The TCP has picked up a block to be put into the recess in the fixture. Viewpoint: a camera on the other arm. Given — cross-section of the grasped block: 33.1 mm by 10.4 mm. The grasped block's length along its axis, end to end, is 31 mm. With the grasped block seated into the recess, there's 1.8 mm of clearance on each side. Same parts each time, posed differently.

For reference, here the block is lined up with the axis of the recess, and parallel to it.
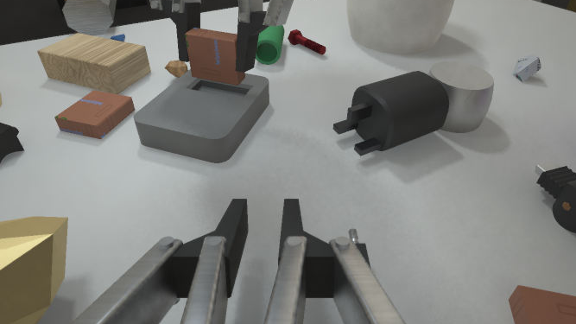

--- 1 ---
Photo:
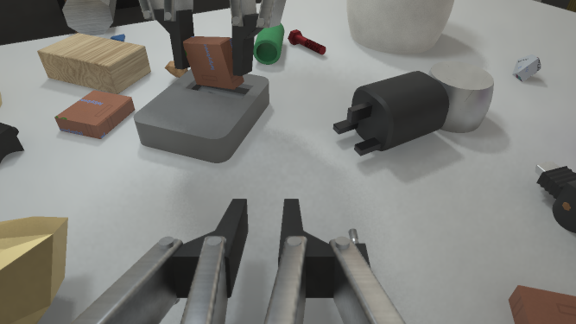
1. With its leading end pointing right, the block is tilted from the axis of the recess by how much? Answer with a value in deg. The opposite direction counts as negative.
+11
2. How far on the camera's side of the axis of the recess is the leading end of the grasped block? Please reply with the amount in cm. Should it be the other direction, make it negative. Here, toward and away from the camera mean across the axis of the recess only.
+0.27
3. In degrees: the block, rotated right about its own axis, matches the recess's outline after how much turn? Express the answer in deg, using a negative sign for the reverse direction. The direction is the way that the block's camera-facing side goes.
+13
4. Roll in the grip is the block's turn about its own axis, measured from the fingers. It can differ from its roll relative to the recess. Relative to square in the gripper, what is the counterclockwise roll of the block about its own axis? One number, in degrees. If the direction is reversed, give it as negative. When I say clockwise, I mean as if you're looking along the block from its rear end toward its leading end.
-13

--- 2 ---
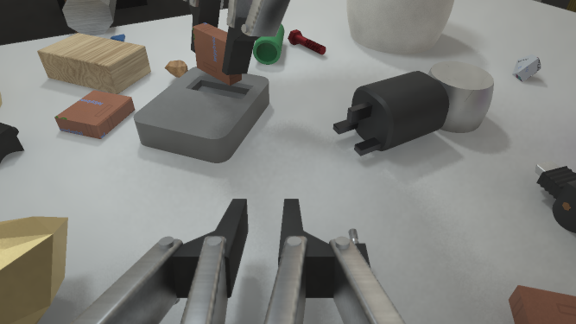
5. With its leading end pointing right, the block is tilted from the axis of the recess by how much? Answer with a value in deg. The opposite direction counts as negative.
-2
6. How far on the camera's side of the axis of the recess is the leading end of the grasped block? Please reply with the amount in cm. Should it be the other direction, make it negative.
-0.77
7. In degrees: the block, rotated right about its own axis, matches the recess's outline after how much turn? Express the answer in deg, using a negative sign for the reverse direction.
+21
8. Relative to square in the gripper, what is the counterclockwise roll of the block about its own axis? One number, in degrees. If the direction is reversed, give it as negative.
+10

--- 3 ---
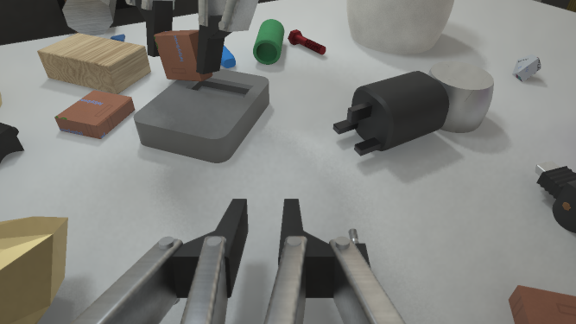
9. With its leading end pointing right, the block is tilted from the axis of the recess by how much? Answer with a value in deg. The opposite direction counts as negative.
+7
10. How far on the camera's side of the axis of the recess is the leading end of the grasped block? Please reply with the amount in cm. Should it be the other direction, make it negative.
-0.86
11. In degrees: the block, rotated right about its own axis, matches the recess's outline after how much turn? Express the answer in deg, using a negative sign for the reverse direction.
+13
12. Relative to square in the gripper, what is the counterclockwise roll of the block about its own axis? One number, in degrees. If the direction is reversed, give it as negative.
0

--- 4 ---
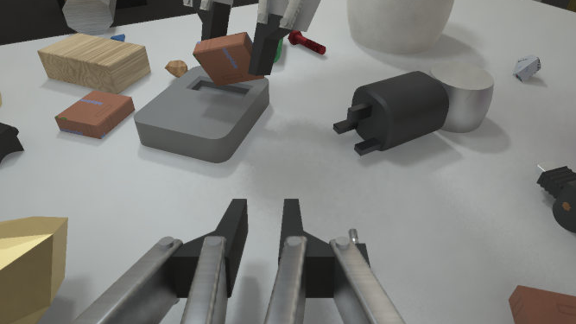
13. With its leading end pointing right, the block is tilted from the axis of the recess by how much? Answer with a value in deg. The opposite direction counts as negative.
+23
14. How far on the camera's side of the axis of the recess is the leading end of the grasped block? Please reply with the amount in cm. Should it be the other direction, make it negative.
+0.66
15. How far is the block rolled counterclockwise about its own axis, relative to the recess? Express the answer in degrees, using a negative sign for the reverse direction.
+10
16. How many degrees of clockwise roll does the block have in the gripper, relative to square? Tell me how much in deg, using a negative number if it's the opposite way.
-25

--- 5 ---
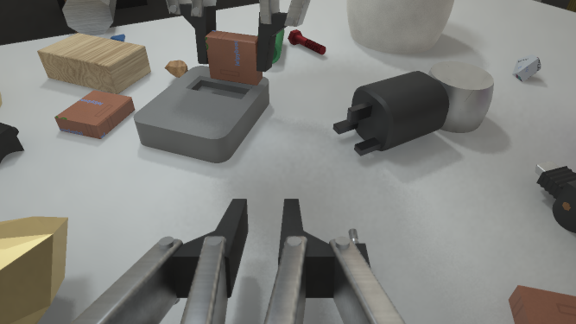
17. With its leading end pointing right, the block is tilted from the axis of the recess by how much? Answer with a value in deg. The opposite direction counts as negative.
0
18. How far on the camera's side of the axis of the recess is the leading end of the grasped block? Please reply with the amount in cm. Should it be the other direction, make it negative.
-0.31
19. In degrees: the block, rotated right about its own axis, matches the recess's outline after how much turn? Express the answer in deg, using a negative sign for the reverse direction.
-3
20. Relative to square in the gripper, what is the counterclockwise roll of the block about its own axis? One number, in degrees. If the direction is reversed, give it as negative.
-2

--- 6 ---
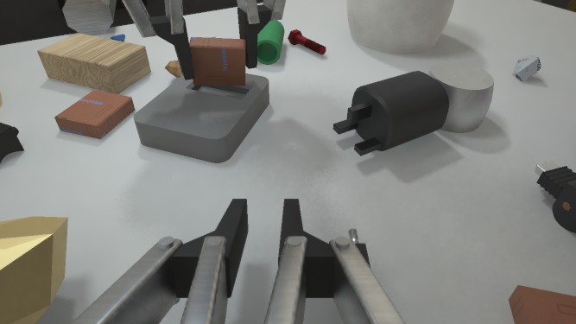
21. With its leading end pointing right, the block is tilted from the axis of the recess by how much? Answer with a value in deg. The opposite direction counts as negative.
-2
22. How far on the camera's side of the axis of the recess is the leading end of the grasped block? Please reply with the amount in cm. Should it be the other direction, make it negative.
-0.24
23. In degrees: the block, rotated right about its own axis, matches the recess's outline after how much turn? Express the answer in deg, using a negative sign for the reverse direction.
-23
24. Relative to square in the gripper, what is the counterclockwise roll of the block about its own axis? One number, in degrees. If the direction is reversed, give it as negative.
-19

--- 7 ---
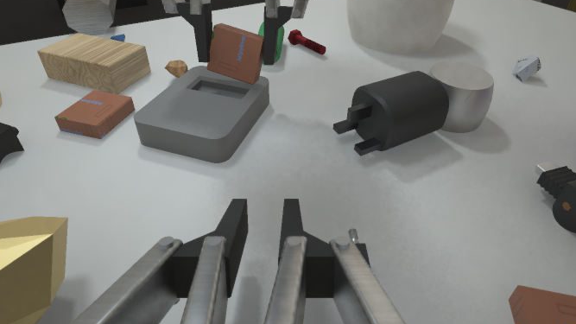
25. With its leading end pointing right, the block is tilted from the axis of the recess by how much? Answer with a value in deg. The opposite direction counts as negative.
-15
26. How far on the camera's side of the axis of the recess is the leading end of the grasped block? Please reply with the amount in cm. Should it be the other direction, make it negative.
-0.42
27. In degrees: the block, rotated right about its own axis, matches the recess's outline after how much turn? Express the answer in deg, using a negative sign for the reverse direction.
-3
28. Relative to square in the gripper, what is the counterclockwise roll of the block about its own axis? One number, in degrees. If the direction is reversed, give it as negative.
-11
